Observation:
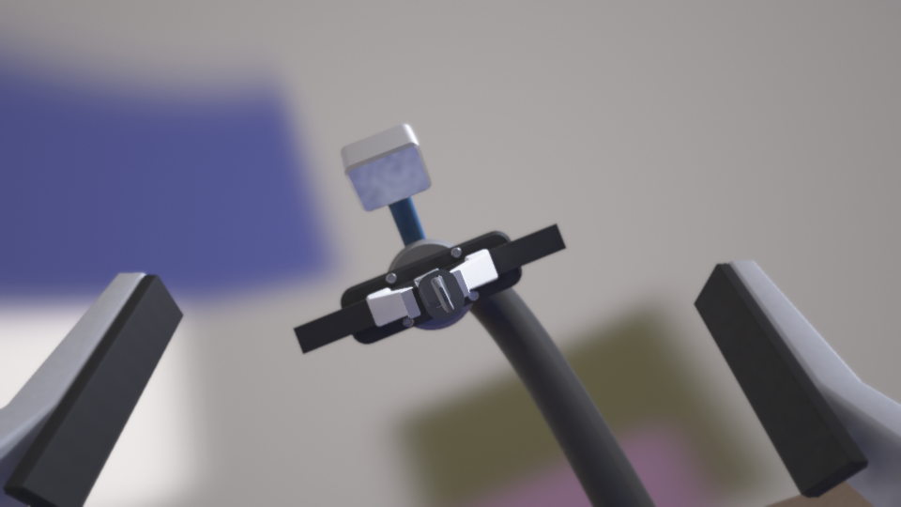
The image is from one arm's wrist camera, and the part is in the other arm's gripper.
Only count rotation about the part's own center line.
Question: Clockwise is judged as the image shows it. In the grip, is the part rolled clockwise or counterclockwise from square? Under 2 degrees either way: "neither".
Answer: Counterclockwise

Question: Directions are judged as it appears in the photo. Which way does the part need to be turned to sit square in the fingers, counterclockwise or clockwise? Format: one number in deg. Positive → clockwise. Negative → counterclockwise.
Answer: 4.2
